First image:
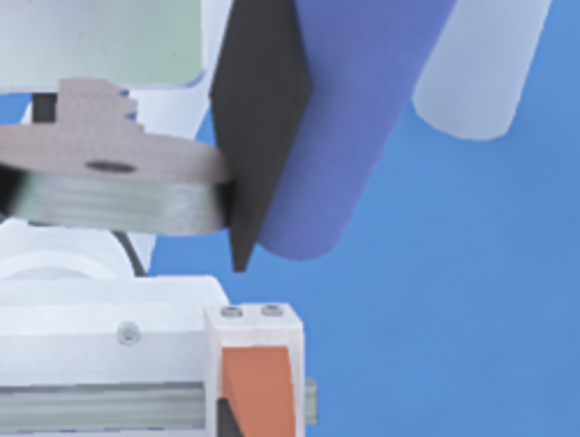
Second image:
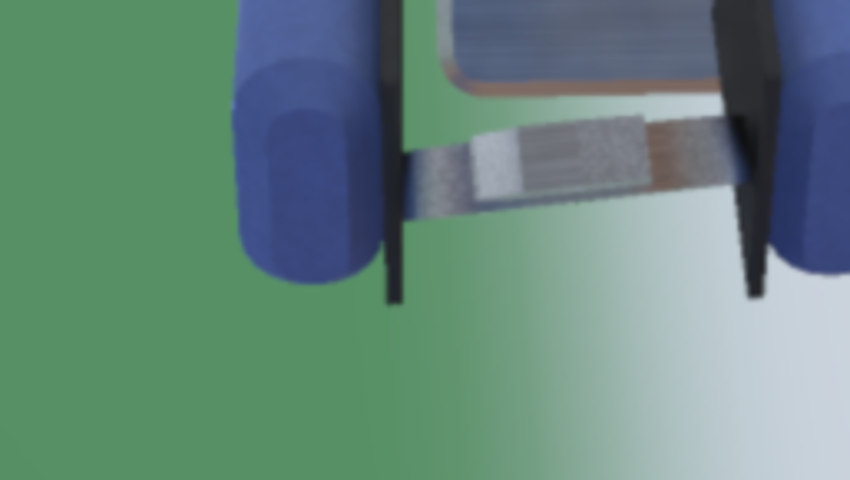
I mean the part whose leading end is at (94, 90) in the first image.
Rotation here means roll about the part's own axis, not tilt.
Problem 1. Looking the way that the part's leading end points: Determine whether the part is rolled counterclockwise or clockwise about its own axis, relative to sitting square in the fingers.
Clockwise
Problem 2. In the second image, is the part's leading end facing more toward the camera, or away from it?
Toward
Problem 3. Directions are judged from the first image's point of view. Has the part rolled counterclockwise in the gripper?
No
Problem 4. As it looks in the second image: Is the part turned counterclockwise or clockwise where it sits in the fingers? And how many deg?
Counterclockwise, 6°
